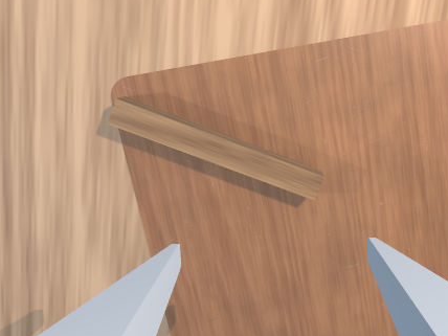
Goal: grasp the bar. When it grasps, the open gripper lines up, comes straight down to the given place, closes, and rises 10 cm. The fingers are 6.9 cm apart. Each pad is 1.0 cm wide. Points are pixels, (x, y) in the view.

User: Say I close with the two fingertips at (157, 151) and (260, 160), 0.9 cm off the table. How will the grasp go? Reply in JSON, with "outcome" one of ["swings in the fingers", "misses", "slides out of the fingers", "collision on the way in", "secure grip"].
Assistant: {"outcome": "collision on the way in"}
